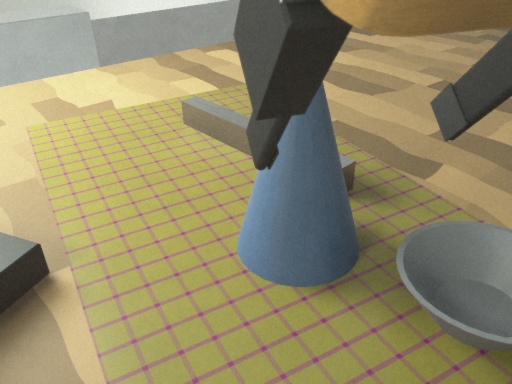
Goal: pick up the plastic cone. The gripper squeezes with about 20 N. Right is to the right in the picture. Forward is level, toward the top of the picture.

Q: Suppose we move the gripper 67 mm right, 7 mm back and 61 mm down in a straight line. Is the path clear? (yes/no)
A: yes
